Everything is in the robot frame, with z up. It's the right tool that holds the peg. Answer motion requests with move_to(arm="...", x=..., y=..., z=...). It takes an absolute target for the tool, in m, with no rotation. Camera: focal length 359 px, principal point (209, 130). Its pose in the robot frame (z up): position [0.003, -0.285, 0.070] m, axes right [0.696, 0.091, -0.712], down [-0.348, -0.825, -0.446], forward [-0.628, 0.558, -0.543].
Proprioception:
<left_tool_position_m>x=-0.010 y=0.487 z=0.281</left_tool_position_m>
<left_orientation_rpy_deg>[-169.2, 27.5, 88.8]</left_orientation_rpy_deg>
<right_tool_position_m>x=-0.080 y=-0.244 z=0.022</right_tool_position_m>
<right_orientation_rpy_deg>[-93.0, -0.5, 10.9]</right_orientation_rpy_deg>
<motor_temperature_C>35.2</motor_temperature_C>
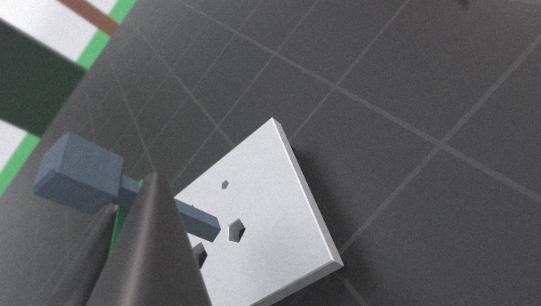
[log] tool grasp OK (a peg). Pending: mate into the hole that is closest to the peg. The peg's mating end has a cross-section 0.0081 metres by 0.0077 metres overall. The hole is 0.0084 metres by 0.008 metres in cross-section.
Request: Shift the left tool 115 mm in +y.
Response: move_to(arm="left", x=-0.010, y=0.602, z=0.281)
